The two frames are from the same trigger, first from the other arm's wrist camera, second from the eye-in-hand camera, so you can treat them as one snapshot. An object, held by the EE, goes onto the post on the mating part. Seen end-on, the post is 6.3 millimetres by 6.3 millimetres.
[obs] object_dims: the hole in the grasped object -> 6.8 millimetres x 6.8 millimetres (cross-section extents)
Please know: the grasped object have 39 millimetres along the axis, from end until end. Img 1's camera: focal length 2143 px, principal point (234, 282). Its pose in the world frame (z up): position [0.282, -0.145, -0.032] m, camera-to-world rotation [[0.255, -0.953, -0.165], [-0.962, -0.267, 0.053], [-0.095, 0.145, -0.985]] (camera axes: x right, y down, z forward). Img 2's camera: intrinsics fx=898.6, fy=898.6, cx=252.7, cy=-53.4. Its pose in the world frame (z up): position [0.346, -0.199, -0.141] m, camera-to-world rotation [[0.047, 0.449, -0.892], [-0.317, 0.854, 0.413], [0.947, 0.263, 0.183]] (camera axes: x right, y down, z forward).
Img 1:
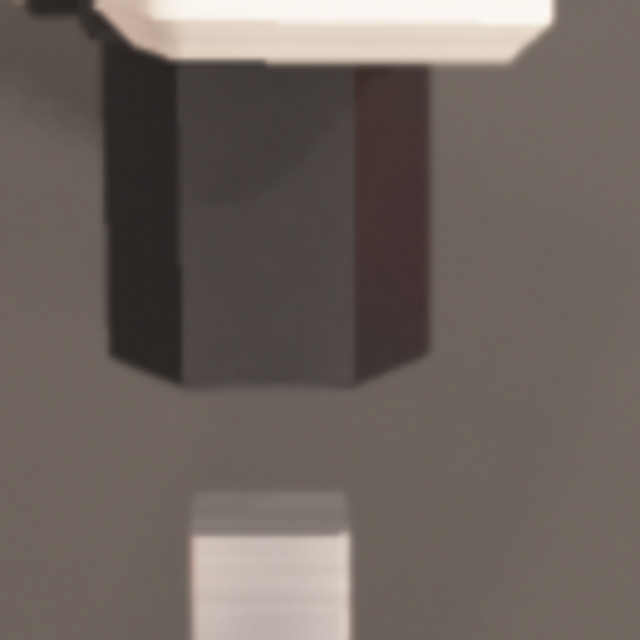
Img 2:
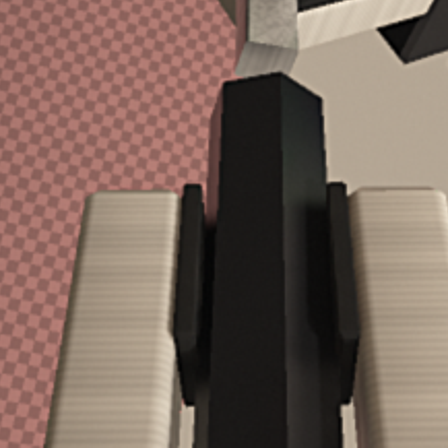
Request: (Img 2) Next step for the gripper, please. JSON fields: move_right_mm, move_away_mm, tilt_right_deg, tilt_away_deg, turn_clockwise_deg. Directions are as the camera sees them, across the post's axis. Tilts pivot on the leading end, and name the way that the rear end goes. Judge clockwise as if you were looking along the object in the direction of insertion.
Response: {"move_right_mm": 0.1, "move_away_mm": 0.1, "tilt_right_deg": 0, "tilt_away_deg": 0, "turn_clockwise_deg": 0}
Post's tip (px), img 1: (269, 513)
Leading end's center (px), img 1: (268, 360)
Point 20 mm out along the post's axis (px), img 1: (264, 20)
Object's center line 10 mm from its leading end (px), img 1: (266, 113)
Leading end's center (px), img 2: (265, 105)
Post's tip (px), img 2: (266, 62)
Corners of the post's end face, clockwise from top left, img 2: (246, 40), (299, 49), (285, 83), (233, 75)
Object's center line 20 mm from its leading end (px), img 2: (266, 273)
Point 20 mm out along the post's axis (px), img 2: (266, 214)
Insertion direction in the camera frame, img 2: [0.01, -0.67, 0.74]
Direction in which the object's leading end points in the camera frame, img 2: [0.01, -0.67, 0.74]
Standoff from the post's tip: 6.3 mm
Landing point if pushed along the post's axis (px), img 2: (265, 62)
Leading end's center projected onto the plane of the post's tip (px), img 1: (270, 512)

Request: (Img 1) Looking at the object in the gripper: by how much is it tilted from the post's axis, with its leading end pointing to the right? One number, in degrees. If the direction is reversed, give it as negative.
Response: 0
